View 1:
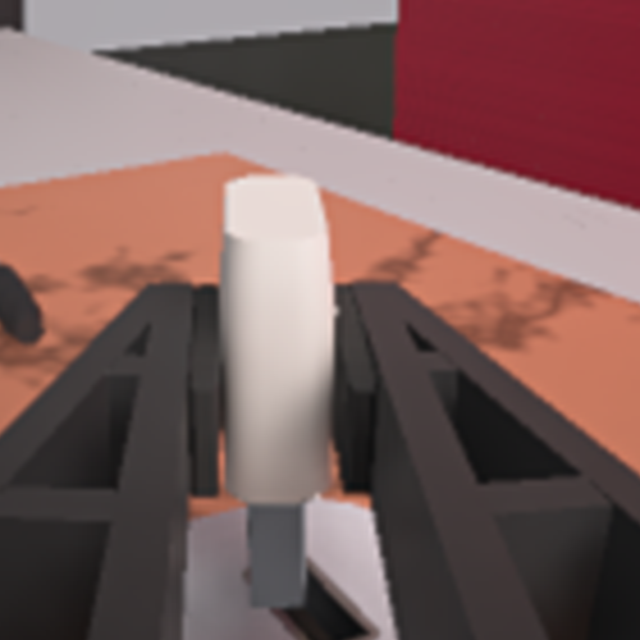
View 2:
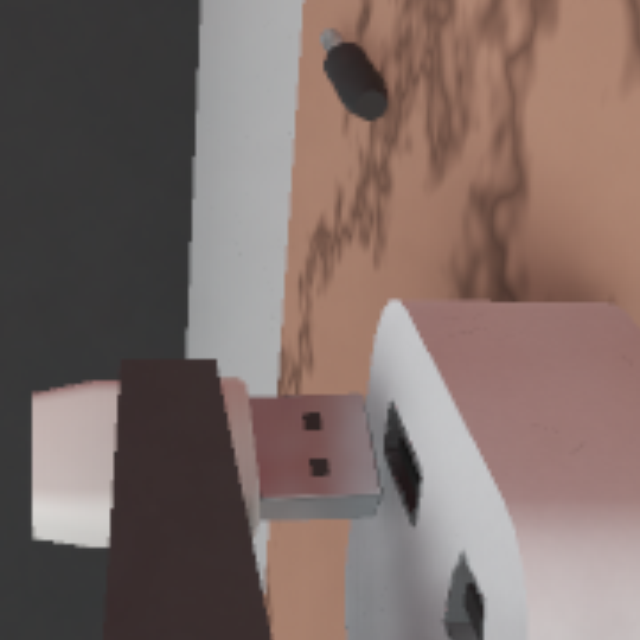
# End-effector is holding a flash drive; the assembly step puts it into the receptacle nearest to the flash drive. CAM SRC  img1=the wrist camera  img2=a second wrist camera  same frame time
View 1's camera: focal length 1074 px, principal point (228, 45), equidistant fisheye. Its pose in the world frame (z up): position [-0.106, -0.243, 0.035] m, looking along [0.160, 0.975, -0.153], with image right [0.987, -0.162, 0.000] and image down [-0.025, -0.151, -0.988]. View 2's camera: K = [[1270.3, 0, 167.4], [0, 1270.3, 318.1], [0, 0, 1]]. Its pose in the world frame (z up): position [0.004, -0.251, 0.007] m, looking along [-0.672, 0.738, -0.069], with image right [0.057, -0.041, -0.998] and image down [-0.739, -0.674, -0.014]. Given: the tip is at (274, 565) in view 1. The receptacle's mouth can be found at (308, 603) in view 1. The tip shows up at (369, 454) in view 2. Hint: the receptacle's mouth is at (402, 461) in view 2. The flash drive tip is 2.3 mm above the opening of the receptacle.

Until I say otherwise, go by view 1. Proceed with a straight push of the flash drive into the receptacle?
Not yet. Twist the flash drive 25° anticlockwise, as seen from its tail end. Shift the flash drive 3.0 mm to the right and 2.4 mm nearer to the camera. Then slide it straight in.
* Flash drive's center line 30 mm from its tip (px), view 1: (273, 246)
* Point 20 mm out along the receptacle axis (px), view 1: (316, 402)
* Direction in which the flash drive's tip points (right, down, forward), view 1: [0.02, 0.98, 0.18]
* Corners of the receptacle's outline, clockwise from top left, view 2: (391, 407), (420, 476), (413, 520), (385, 449)
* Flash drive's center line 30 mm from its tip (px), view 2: (67, 463)
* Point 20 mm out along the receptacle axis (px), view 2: (196, 460)
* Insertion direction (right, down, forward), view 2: [1.00, 0.01, 0.07]
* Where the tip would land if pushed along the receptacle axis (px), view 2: (392, 454)
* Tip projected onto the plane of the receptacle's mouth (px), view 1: (274, 586)
